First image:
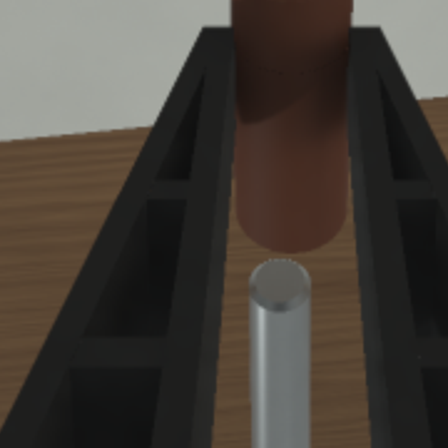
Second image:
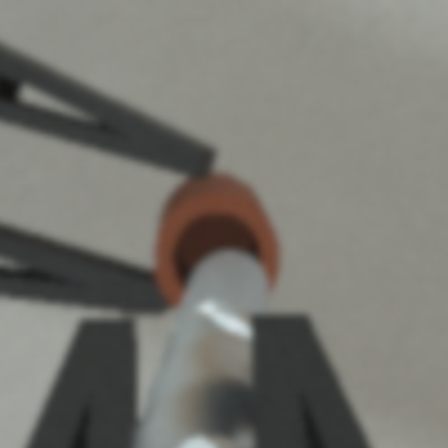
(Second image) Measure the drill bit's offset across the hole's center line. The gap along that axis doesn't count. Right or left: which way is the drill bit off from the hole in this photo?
It's off to the right.

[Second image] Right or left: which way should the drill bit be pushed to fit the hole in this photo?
It should be pushed to the left.

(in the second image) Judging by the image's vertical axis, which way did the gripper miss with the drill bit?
Down

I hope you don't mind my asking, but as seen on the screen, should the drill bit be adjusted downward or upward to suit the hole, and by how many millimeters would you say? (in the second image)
Upward, 1.7 mm

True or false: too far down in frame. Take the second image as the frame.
True

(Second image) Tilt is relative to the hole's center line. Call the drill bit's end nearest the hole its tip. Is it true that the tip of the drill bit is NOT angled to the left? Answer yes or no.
yes

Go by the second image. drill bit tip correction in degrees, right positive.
-2
